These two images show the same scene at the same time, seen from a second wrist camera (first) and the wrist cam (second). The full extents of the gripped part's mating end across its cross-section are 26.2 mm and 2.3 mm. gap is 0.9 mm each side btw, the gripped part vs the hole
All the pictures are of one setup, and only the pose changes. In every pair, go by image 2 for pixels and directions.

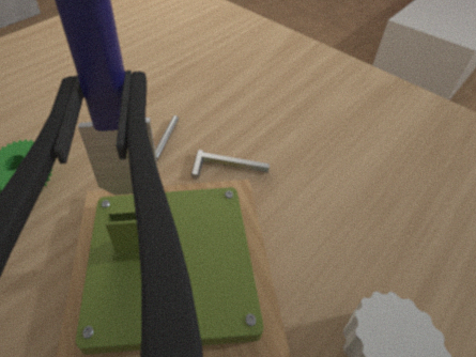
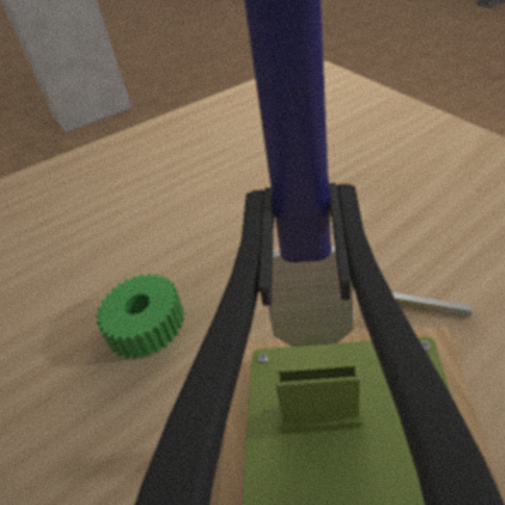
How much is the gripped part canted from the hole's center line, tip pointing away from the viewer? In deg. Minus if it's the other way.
0.0
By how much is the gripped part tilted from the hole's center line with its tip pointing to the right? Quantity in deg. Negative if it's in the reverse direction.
0.0
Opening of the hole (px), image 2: (317,374)

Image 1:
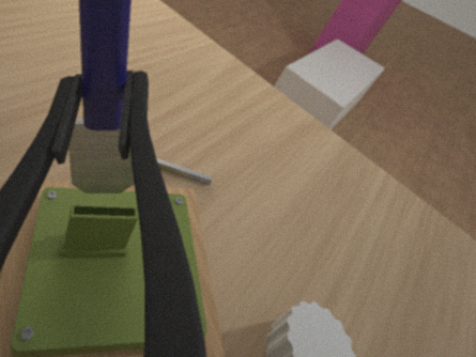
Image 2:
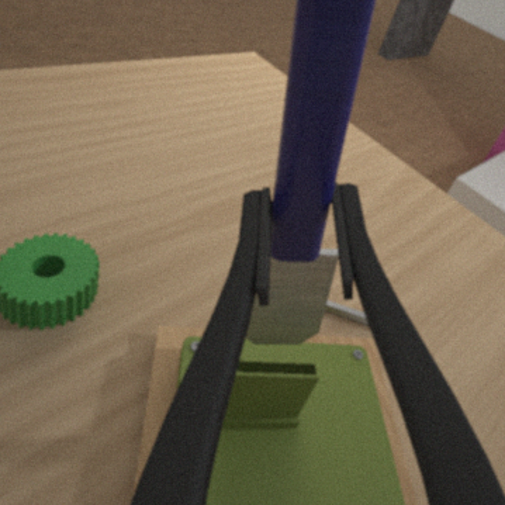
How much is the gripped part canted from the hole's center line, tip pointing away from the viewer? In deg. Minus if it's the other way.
+4.9
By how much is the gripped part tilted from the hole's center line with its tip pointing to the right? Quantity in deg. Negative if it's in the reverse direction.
+7.9
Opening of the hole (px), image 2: (277,368)

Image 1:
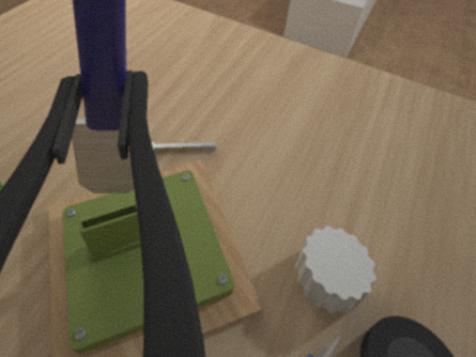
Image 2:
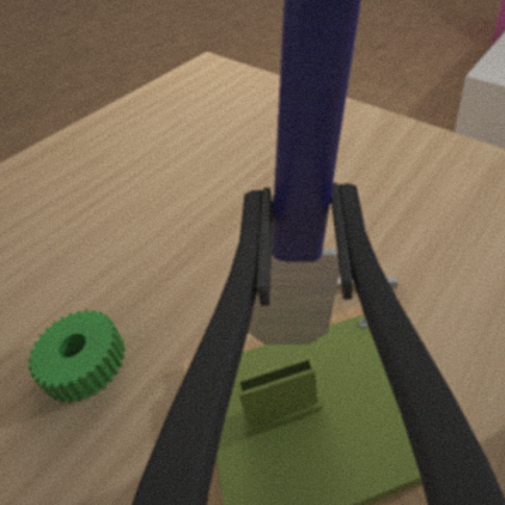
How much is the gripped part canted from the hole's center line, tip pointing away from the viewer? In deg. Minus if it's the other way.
-1.6
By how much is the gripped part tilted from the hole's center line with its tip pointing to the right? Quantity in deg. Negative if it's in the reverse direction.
-7.8
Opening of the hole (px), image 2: (276,375)

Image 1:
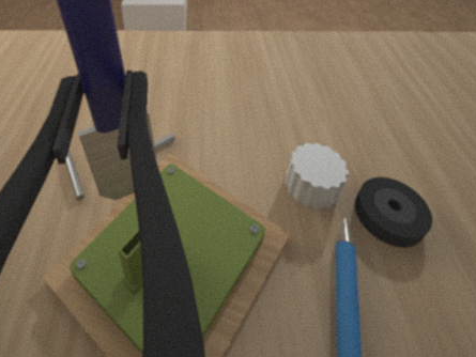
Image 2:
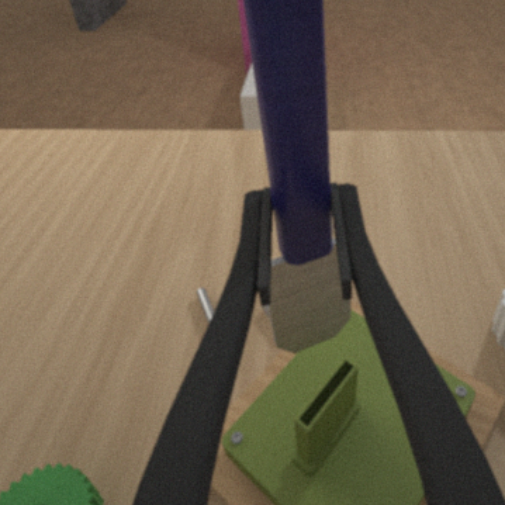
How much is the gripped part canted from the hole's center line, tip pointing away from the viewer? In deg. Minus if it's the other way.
+0.1
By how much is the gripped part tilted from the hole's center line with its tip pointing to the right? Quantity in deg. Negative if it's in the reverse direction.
+2.2
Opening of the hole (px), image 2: (327,391)

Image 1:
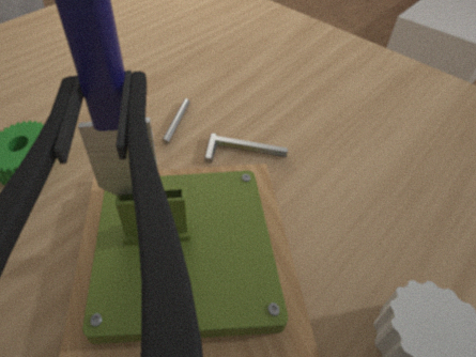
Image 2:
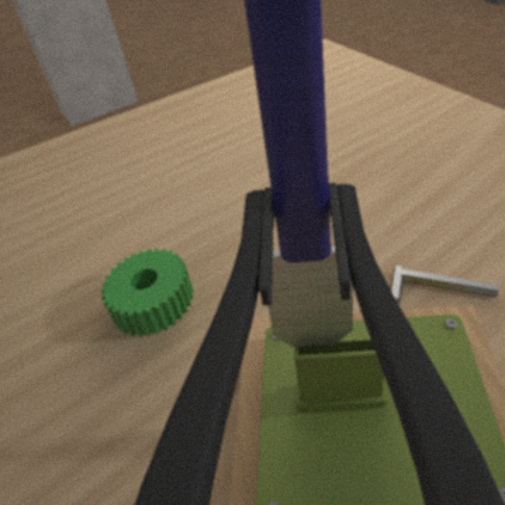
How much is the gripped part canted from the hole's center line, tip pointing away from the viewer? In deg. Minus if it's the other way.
0.0
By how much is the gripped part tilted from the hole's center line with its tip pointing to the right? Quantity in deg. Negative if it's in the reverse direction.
0.0
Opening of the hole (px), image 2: (339,347)
